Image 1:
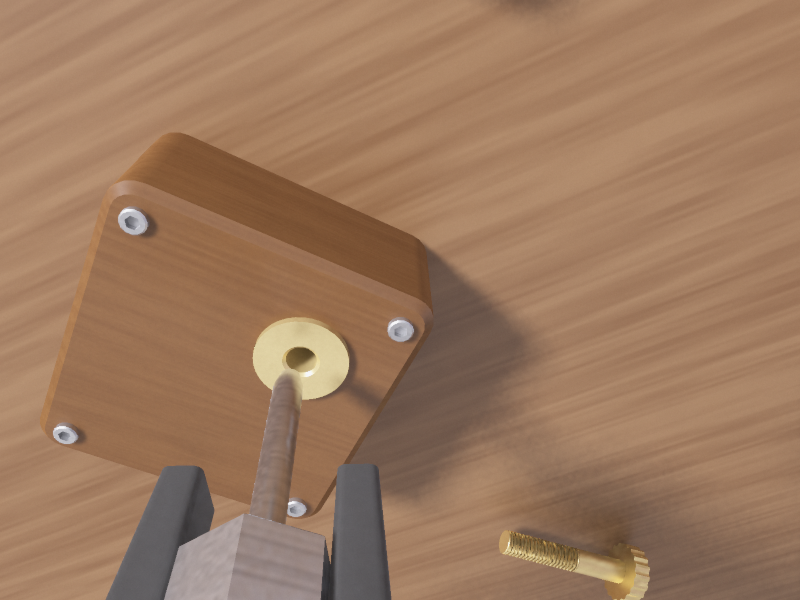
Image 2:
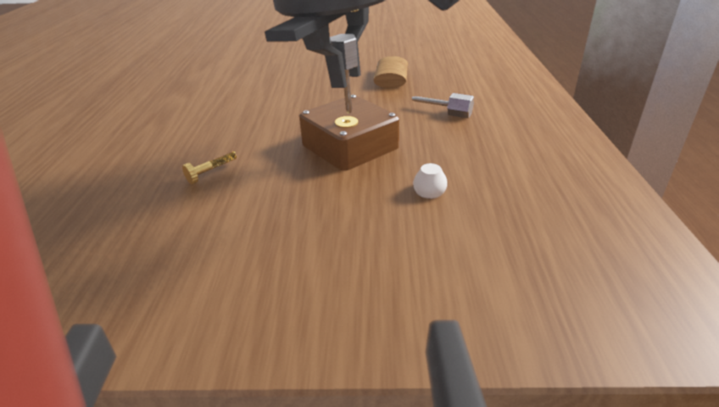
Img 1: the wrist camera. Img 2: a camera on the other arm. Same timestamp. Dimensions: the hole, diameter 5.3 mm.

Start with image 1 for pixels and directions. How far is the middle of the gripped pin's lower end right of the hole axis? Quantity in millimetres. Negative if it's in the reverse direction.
-1.3
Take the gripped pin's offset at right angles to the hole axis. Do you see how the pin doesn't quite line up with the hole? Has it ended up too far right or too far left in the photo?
It's ended up too far left.
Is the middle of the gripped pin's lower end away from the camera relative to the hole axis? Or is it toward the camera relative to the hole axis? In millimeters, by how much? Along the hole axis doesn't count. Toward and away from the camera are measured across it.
toward, 1.9 mm
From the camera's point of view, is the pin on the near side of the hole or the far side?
The near side.
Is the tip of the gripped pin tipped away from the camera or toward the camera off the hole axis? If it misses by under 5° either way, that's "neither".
neither
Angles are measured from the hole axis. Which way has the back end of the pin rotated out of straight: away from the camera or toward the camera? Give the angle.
Away from the camera, 2°
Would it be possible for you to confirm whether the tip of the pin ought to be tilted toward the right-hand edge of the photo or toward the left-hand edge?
It ought to be tilted toward the right-hand edge.
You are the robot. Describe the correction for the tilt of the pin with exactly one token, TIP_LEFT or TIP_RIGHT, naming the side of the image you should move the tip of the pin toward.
TIP_RIGHT
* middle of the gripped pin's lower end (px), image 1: [290, 376]
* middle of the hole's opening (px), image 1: [301, 362]
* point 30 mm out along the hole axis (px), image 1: [275, 498]
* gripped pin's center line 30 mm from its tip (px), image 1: [264, 535]
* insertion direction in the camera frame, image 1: [-0.02, -0.51, 0.86]
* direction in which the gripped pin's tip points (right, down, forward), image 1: [-0.04, -0.54, 0.84]
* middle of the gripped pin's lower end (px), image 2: [349, 112]
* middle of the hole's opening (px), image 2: [346, 121]
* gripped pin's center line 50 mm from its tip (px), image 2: [342, 41]
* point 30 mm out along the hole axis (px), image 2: [344, 81]
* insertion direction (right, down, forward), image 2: [0.03, 0.82, 0.58]
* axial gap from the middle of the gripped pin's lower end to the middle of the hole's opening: 6.9 mm
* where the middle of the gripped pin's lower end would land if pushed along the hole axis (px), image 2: [349, 121]
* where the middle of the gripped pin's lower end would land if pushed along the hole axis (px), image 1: [295, 351]
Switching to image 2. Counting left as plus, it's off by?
-2.3 mm
